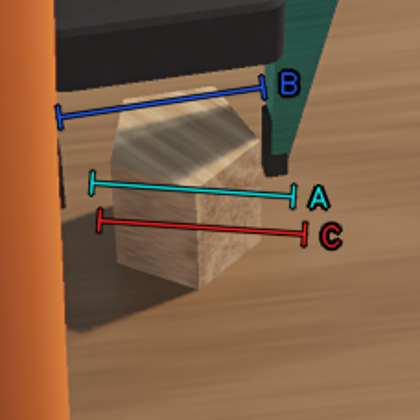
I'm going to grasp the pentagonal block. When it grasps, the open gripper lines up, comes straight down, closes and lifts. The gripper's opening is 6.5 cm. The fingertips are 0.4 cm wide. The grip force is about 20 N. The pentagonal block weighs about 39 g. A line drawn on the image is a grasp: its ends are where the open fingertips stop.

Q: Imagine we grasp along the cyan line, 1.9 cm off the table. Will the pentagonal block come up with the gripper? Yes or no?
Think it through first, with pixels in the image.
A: Open fingertips: (92, 182) and (293, 196)
Way in: clear.
The fingers overlap it by 2.6 cm from their tips.
Width at the pads: 4.4 cm
Once gripped, the pads press on it about 5° from head-on.
Weight: about 39 g
Center of mass: (182, 186), 0.3 cm horizontally from the middle of where it's gripped
The pads can hold that.
Answer: Yes
